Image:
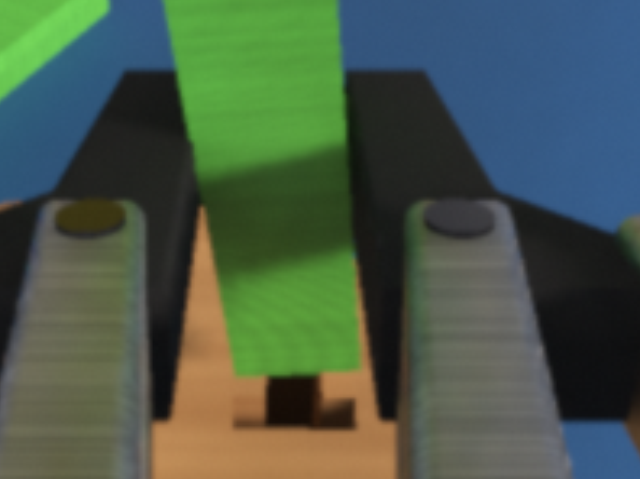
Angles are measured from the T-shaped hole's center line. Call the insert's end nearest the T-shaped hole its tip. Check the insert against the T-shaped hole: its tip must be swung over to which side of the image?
Left
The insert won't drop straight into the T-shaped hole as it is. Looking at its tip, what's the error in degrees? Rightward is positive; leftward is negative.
+6.7°
